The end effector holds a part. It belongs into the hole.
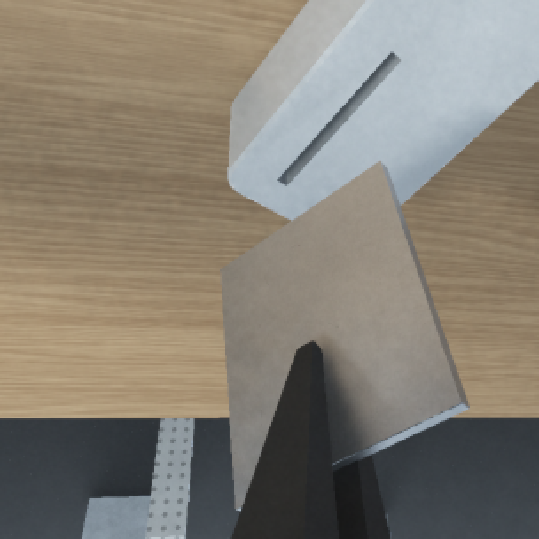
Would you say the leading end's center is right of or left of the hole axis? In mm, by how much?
Left, 14.5 mm
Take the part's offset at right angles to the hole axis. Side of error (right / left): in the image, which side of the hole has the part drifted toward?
Left
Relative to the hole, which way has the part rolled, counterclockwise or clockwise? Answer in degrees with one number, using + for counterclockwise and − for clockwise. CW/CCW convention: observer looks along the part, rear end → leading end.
-13
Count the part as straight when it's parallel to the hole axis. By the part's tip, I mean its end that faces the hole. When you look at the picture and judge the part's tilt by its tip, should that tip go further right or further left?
The tip should go further right.
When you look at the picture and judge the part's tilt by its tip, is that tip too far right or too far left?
The tip is too far left.
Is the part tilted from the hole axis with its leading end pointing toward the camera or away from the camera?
Toward
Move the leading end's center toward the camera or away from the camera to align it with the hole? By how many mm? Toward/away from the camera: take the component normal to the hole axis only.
Toward, 4.2 mm
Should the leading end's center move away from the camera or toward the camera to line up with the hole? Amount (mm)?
Toward, 4.2 mm
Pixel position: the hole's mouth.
(334, 124)
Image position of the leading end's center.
(299, 221)
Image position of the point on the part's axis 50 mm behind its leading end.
(326, 366)
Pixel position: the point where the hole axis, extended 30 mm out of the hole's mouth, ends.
(343, 180)
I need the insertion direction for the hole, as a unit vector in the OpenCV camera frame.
[-0.12, -0.74, 0.66]
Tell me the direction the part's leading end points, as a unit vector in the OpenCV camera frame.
[-0.20, -0.77, 0.61]
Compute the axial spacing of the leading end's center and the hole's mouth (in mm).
41.9 mm
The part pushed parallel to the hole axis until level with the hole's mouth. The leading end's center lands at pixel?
(293, 139)
